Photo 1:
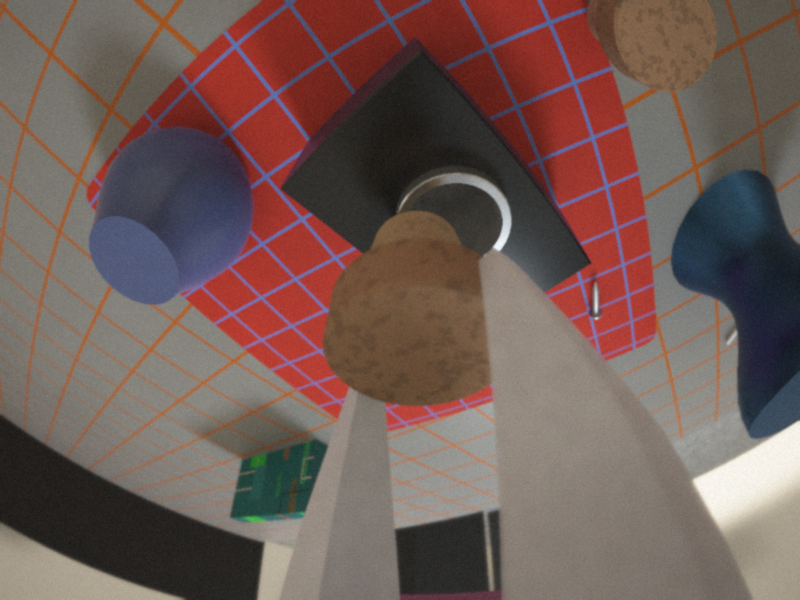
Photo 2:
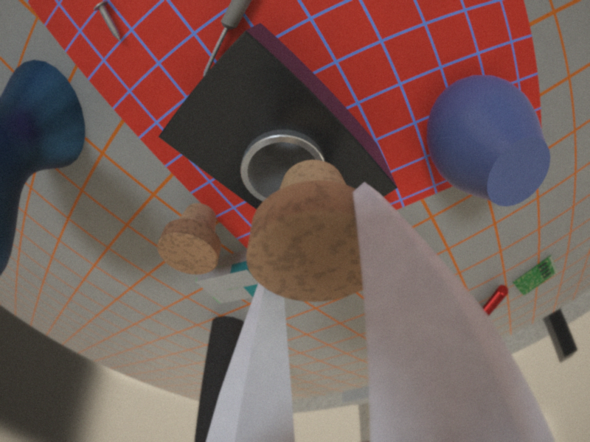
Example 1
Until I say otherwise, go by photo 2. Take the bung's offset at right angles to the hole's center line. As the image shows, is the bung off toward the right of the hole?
Yes
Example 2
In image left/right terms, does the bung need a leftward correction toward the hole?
Yes
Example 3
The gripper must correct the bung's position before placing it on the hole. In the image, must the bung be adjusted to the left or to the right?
To the left
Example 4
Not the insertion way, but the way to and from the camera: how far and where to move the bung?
0.8 mm farther from the camera
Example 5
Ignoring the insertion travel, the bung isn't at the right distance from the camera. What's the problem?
It's too close to the camera.
